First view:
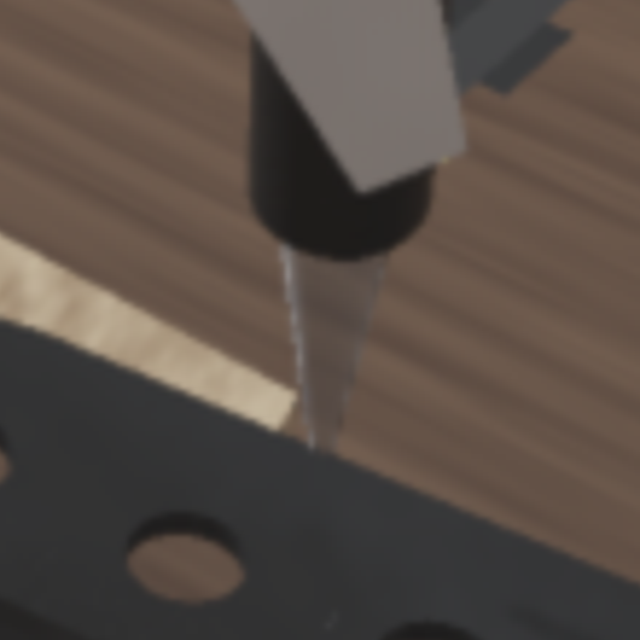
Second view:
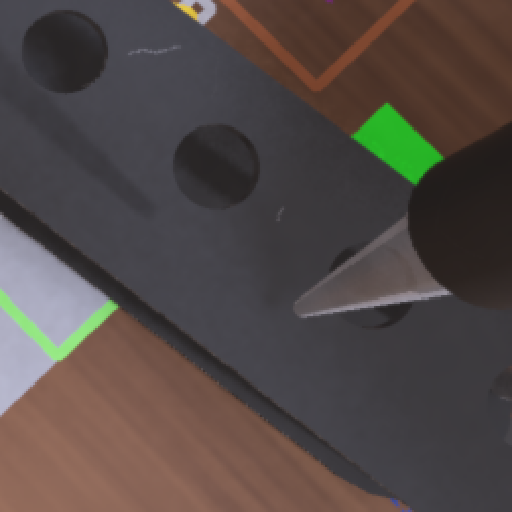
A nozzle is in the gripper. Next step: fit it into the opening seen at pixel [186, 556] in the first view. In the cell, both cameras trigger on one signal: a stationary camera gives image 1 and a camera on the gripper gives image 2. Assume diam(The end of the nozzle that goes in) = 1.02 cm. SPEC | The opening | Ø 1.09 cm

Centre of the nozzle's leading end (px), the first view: [322, 448]
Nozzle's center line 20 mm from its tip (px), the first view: [330, 324]
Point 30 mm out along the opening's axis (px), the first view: [213, 307]
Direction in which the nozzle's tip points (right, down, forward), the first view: [0.12, 0.62, 0.77]
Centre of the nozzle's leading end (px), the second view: [301, 308]
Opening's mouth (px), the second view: [371, 285]
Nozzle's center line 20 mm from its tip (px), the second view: [381, 274]
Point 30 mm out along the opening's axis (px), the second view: [478, 297]
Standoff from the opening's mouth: 10.1 mm
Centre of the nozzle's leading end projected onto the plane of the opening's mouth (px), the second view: [276, 303]
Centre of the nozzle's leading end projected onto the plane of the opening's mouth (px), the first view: [311, 528]
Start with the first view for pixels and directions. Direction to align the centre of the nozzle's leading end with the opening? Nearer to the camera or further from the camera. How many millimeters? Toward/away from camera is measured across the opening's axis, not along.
5.7 mm nearer
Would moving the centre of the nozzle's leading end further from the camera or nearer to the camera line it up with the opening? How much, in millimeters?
5.7 mm nearer
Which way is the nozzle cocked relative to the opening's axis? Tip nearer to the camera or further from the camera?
Further
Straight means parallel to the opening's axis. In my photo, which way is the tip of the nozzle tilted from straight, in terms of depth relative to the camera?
Away from the camera
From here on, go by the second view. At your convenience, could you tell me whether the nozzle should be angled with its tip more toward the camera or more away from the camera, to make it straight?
Away
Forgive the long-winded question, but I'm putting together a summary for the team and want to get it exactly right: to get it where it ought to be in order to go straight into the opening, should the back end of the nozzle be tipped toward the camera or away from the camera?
Toward
